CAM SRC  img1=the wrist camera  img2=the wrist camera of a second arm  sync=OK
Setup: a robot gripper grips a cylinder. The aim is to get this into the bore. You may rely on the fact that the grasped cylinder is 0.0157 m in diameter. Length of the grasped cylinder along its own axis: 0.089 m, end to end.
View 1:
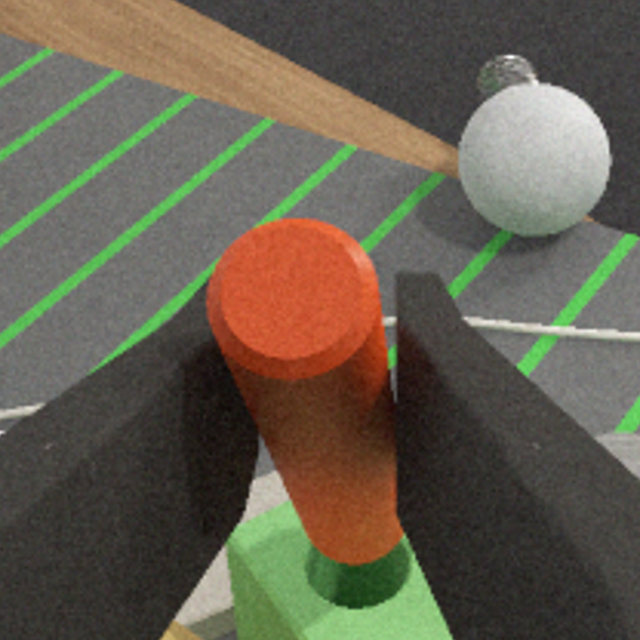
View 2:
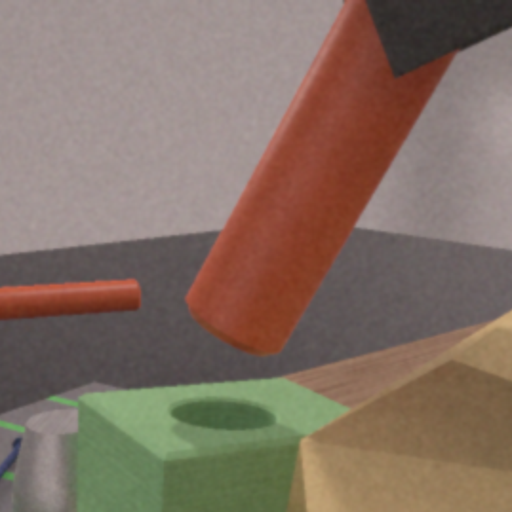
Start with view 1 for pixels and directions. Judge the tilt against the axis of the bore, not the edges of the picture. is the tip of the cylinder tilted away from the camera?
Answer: yes
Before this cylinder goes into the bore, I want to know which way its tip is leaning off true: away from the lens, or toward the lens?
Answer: Away from the lens
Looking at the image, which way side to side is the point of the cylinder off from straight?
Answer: Right
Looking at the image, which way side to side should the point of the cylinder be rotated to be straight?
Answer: Left
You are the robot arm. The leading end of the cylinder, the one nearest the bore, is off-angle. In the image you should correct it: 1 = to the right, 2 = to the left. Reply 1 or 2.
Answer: 2
